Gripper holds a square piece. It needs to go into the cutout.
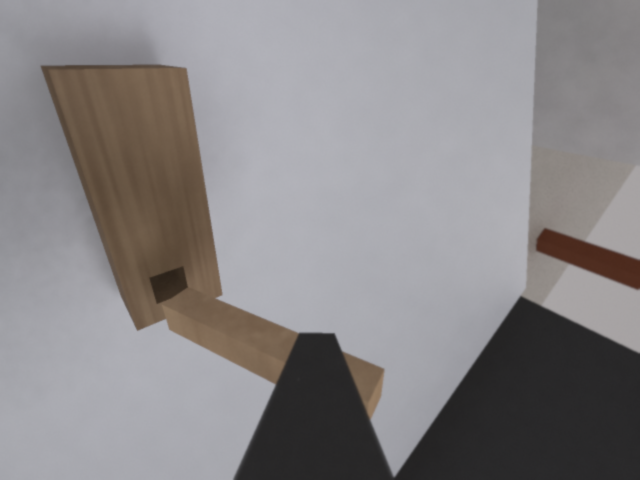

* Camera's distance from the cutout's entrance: 10.6 cm
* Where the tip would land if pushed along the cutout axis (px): (166, 289)
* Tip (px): (178, 308)
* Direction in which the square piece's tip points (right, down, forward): [-0.87, -0.23, 0.43]

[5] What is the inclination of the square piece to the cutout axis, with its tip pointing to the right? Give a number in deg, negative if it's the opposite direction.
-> -21

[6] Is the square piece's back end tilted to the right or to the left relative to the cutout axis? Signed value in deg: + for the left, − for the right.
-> -21
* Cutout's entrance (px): (170, 285)
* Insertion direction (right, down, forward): [-0.63, -0.39, 0.67]
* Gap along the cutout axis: 10.2 mm
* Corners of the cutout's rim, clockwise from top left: (149, 277), (183, 266), (188, 291), (156, 304)
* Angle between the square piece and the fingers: 61°

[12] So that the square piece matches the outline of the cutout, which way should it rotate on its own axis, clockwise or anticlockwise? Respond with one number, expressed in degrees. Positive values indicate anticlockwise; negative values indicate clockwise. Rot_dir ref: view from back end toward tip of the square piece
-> 0

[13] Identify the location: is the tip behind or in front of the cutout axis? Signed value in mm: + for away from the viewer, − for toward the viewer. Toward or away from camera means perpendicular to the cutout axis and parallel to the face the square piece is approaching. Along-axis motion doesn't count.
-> 0.6
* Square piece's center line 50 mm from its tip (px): (351, 388)

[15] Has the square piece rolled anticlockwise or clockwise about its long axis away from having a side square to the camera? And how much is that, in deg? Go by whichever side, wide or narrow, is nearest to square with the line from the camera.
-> Clockwise, 36°
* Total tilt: 21°
